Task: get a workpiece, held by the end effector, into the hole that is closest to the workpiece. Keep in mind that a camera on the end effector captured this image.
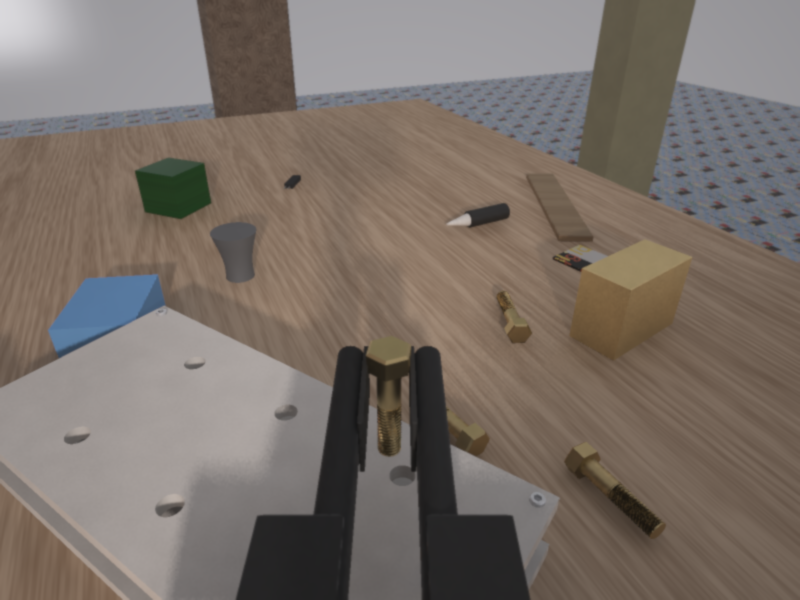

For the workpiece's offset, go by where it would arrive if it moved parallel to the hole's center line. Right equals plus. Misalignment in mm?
-4 mm
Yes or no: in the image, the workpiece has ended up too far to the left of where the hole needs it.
Yes
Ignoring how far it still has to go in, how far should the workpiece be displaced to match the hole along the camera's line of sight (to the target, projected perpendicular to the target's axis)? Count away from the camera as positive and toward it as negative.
-1 mm
